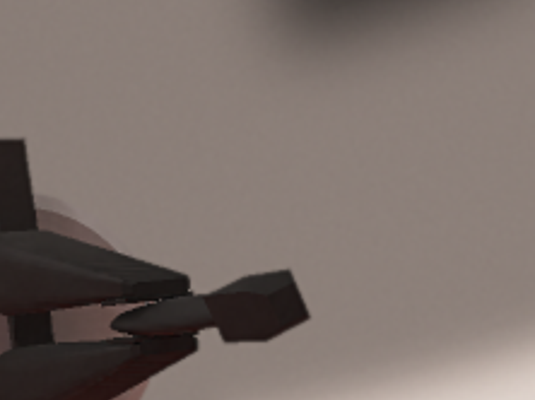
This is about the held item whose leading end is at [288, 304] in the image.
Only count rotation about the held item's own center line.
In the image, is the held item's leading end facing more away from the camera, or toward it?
toward
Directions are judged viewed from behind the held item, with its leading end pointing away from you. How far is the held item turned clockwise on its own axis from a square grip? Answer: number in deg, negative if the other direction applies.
18
